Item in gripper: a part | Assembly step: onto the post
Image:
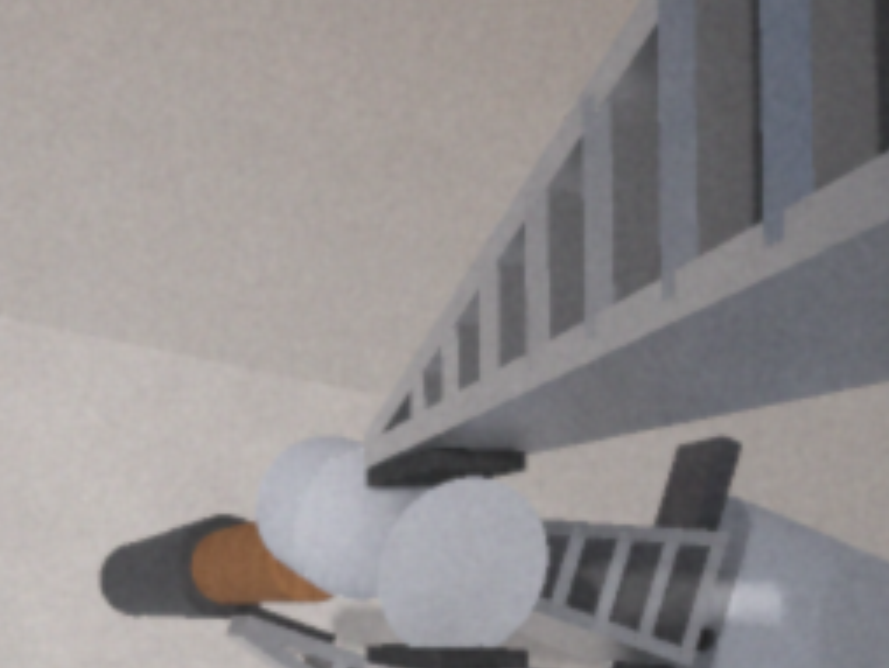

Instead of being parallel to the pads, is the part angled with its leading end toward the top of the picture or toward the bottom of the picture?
Up
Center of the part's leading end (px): (321, 504)
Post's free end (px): (315, 554)
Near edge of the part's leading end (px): (255, 517)
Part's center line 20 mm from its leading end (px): (377, 530)
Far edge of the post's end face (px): (353, 546)
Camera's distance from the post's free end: 16.2 cm
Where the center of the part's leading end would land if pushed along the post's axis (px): (313, 507)
